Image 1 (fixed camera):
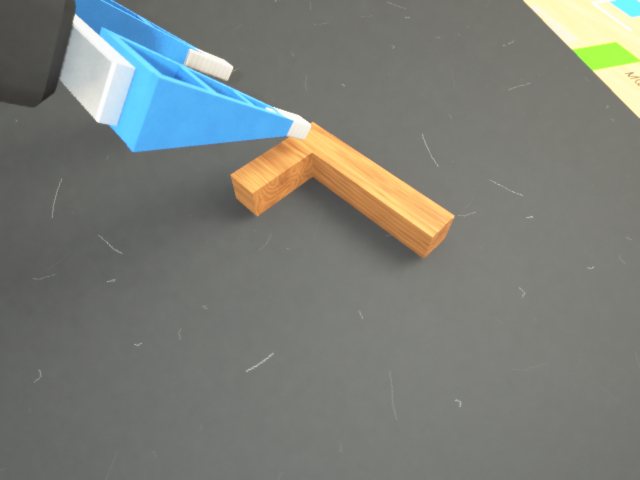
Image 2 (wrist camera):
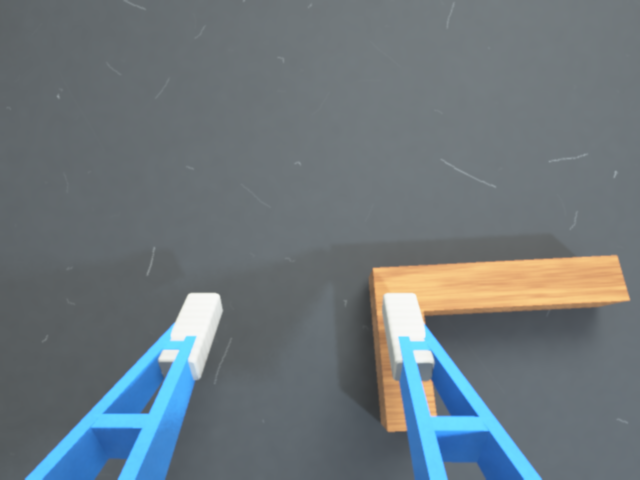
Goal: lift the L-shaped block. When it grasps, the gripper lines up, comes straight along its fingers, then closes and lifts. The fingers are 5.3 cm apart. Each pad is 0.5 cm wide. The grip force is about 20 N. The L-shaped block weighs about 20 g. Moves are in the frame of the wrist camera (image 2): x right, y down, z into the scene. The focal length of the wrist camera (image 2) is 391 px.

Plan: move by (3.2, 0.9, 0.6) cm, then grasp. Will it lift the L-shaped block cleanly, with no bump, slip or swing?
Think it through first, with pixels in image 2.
Open fingertips: (318, 326) and (472, 326)
Their height above the table: 1.5 cm
Way in: clear.
The fingers overlap it by 0.6 cm from their tips.
Width at the pads: 1.5 cm
Once gripped, the pads press on it head-on.
Weight: about 20 g
Center of mass: (464, 311)
The pads can hold that.
Answer: Yes.

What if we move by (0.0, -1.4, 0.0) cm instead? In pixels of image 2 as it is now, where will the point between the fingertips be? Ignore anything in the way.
(301, 259)

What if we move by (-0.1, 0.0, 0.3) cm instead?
(299, 301)

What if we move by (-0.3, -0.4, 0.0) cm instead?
(292, 289)
